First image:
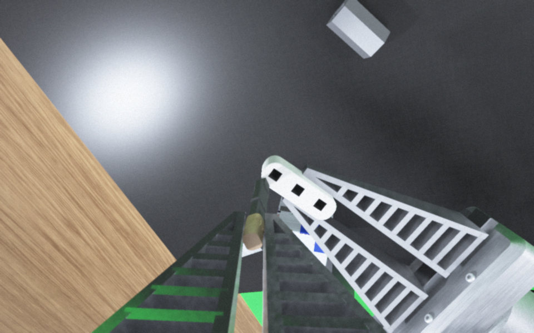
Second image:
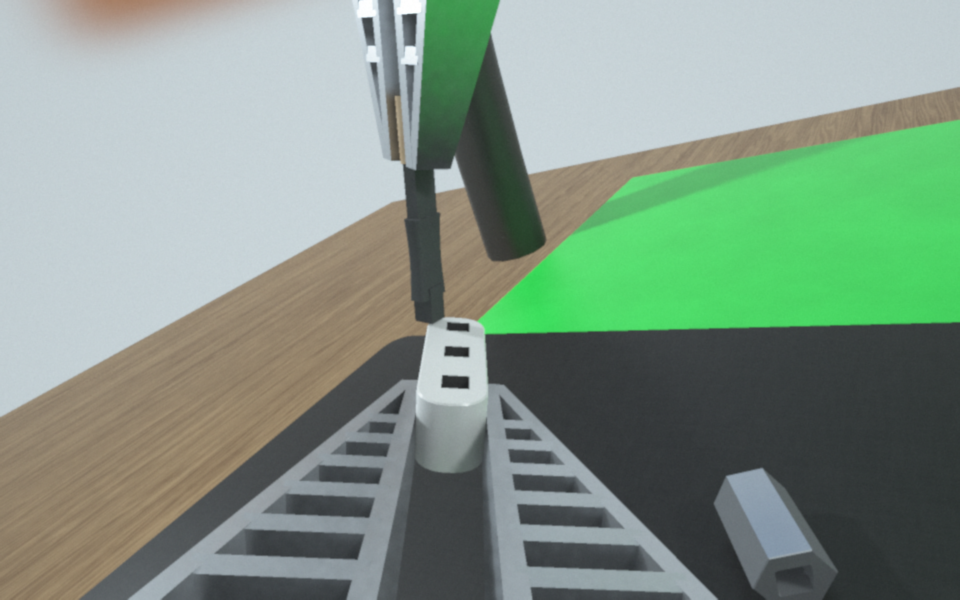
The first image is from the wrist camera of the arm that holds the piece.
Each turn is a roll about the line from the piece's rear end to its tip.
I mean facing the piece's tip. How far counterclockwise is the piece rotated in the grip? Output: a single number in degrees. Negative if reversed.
-27

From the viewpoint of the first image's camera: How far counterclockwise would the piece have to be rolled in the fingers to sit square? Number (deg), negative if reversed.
-27

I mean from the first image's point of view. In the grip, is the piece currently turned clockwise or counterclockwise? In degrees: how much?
Counterclockwise, 27°
